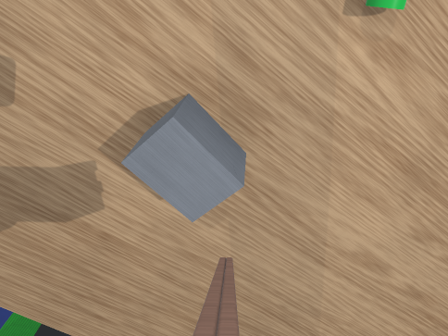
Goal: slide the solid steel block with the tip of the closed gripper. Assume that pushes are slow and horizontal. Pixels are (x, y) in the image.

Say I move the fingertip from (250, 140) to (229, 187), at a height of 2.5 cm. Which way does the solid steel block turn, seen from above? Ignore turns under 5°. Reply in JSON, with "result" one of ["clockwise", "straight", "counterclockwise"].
{"result": "clockwise"}

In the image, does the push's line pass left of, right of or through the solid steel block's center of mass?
Right of it

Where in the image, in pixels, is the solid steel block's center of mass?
(190, 157)
